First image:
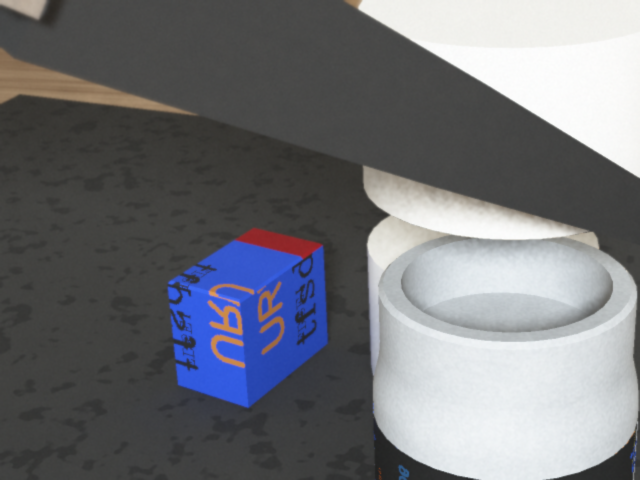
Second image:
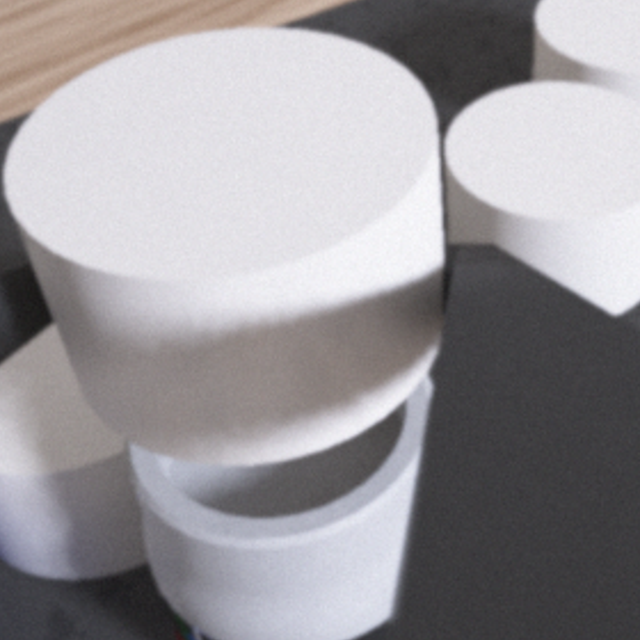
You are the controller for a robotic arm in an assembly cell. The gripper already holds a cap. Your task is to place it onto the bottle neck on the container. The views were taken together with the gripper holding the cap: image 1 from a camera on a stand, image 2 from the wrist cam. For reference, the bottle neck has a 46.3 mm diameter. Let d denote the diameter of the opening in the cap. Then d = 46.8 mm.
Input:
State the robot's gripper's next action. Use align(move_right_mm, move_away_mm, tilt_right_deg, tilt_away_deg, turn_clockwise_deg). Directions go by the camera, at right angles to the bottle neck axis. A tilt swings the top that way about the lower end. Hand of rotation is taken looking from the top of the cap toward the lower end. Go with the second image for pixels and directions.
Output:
align(0.0, -0.1, 0, 0, 0)
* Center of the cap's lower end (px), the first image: [508, 180]
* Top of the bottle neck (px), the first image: [505, 281]
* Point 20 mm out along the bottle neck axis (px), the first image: [507, 178]
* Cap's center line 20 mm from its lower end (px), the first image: [510, 69]
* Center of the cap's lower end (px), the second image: [263, 318]
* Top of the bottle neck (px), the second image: [281, 411]
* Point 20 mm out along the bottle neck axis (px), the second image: [262, 317]
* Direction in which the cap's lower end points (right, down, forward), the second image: [0.01, 0.76, 0.66]
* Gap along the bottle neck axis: 19.7 mm
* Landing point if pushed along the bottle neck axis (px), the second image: [281, 410]
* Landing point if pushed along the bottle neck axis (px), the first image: [506, 280]
